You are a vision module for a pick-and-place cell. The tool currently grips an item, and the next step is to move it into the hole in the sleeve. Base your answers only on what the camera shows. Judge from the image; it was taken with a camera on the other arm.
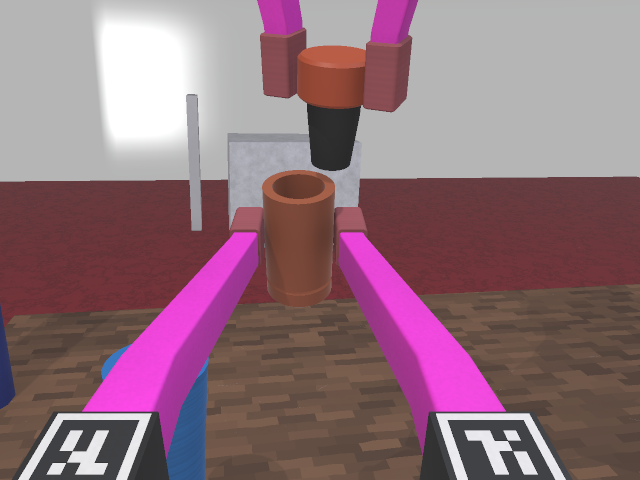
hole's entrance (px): (298, 186)
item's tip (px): (330, 162)
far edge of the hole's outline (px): (299, 174)
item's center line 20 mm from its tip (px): (334, 102)
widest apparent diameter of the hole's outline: 53 px
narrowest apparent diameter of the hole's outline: 25 px
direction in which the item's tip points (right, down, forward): [-0.02, 0.84, 0.55]
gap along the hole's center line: 5 mm
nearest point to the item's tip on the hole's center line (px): (298, 172)
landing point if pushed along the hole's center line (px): (330, 175)

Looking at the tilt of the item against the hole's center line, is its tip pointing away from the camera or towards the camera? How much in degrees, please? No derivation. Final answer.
0.4 degrees away

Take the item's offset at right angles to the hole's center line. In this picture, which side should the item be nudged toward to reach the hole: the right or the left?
It should be nudged toward the left.

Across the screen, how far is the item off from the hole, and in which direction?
10 mm to the right

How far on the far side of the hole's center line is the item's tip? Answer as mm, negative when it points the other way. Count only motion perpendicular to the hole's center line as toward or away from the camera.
8
